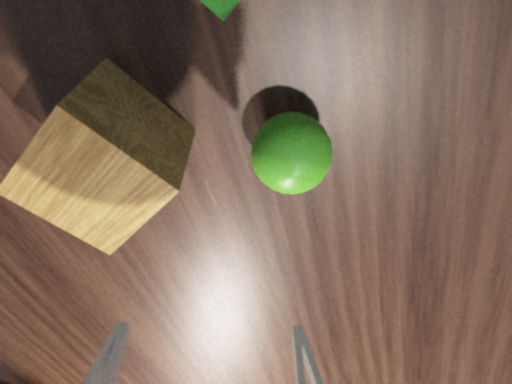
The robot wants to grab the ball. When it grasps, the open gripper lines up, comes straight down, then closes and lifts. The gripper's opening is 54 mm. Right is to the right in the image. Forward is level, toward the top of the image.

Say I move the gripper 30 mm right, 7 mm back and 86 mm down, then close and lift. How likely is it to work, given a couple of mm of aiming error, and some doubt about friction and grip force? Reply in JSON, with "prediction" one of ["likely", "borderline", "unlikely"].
{"prediction": "unlikely"}

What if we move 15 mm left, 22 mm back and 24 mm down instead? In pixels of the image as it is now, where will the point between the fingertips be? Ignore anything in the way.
[184, 307]
